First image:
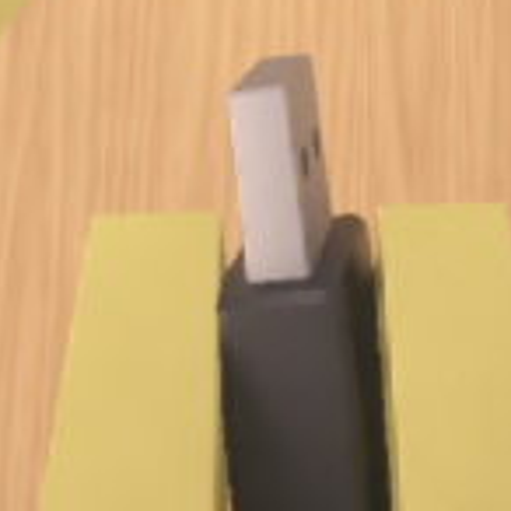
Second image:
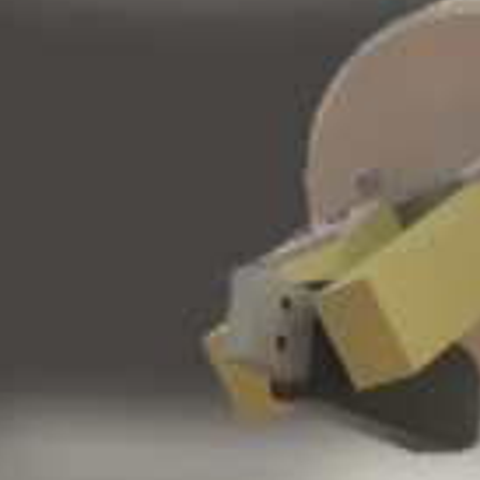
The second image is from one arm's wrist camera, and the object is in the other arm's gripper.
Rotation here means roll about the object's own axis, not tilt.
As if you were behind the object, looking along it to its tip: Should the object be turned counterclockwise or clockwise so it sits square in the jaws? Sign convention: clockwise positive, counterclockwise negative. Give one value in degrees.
10
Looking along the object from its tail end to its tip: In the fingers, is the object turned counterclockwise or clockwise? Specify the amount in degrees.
10° counterclockwise
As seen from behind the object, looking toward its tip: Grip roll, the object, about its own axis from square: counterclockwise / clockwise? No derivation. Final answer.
Counterclockwise
